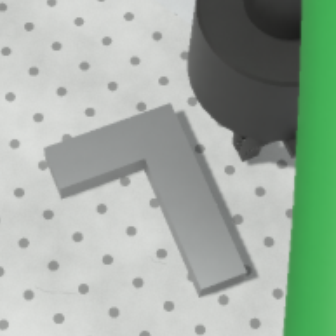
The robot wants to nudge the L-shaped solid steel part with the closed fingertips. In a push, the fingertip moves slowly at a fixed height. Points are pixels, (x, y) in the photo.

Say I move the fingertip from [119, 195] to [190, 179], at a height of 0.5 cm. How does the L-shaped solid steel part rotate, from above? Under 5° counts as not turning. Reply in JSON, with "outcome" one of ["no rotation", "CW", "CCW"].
{"outcome": "no rotation"}

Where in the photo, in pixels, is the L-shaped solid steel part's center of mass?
[155, 185]
